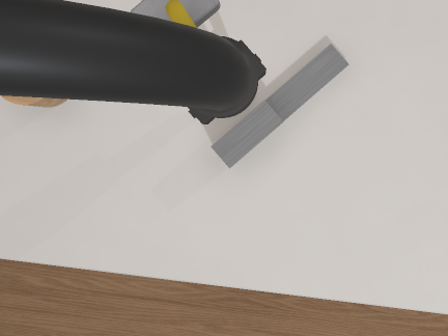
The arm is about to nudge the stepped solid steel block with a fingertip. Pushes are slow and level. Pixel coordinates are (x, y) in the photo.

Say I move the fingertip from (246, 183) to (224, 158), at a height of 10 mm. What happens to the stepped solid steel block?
It slides, and turns clockwise by about 15° (seen from above).
